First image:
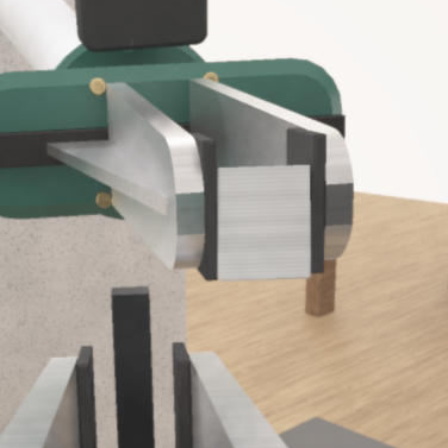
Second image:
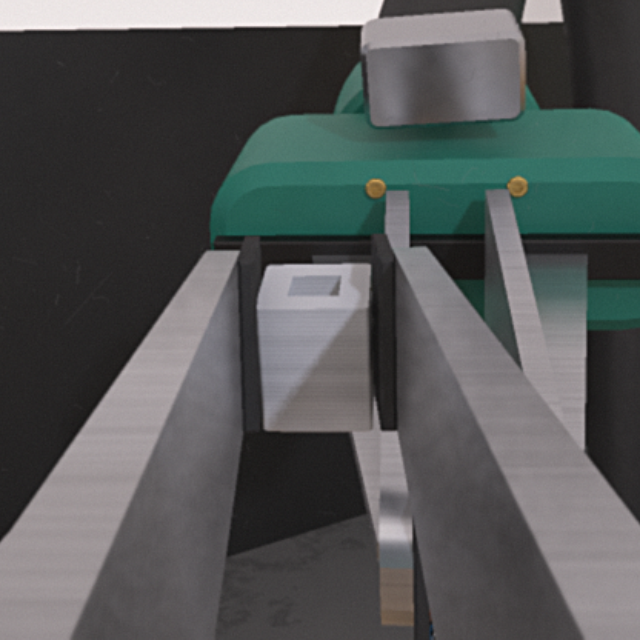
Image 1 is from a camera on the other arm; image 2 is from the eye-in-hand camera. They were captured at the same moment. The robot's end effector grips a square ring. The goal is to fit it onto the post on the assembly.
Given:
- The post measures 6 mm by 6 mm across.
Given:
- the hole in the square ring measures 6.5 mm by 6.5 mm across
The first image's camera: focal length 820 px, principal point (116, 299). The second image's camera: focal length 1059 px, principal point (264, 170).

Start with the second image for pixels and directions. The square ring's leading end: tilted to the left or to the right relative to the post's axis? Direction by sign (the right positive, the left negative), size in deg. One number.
+1
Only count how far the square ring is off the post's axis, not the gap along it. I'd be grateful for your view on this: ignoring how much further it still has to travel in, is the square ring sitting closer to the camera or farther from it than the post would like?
closer
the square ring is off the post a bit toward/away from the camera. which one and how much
toward, 2.9 mm
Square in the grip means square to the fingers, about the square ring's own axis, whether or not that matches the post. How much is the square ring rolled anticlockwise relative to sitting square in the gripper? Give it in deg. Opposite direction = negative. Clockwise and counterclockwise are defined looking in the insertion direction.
-5
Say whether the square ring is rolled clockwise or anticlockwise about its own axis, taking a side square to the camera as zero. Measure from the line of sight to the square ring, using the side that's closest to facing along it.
clockwise
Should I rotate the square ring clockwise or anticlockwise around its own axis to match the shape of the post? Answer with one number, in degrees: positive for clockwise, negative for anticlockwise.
0
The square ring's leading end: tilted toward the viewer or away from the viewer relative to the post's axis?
away
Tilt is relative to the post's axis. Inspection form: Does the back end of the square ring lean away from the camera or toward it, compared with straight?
The back end leans 6° toward the camera.
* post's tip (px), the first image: (130, 290)
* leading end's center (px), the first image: (258, 276)
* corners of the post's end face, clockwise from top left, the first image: (111, 287), (148, 286), (149, 293), (111, 295)
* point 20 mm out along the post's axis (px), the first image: (125, 164)
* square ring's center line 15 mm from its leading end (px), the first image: (256, 183)
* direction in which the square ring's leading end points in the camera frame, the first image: [0.03, 0.99, 0.11]
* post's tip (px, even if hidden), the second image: (478, 403)
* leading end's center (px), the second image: (321, 404)
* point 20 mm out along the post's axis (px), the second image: (477, 260)
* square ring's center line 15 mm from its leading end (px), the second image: (315, 302)
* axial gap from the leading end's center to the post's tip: 0.9 mm
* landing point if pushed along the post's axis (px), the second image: (321, 410)
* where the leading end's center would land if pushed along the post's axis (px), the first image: (258, 281)
